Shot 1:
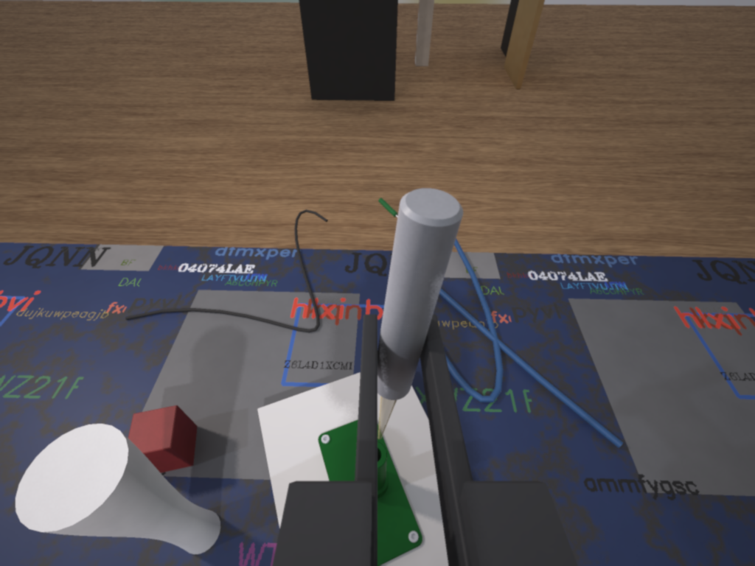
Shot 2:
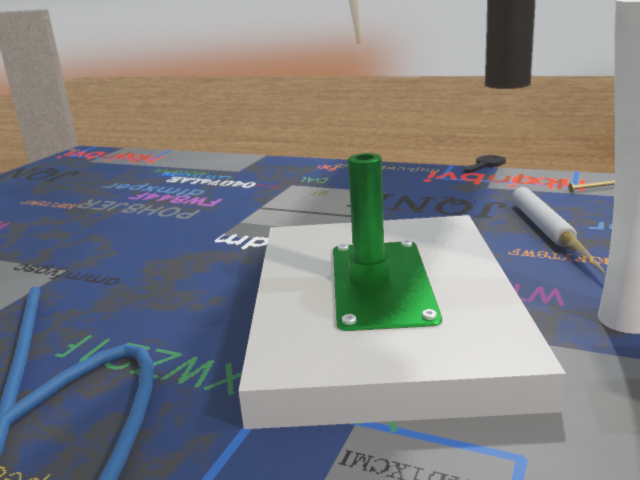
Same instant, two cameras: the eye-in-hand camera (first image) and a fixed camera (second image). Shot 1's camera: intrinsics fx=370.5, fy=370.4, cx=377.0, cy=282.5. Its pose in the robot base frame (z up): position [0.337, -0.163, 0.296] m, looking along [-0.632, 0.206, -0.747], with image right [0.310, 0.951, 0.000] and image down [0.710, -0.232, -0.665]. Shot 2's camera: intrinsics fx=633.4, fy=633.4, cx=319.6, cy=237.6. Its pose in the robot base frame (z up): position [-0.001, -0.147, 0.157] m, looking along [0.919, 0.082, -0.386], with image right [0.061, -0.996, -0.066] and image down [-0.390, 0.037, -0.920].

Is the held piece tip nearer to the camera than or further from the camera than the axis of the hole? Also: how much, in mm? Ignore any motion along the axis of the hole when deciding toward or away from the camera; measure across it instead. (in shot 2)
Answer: further, 8.1 mm

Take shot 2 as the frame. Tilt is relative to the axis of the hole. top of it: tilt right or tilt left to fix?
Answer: right

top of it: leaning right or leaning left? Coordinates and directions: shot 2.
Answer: left
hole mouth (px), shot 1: (373, 454)
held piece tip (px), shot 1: (379, 437)
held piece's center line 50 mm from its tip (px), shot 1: (392, 380)
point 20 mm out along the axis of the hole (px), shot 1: (373, 442)
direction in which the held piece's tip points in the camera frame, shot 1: [-0.08, 0.70, 0.71]
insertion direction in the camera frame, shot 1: [0.00, 0.66, 0.75]
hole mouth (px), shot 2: (364, 157)
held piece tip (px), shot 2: (358, 42)
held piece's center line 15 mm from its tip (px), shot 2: (353, 6)
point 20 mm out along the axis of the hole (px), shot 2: (363, 112)
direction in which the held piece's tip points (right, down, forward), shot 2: [0.16, 0.91, 0.39]
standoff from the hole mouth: 48.4 mm
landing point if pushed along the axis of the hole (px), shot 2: (363, 152)
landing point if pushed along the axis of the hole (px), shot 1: (379, 469)

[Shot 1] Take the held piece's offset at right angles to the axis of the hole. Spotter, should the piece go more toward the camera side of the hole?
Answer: No
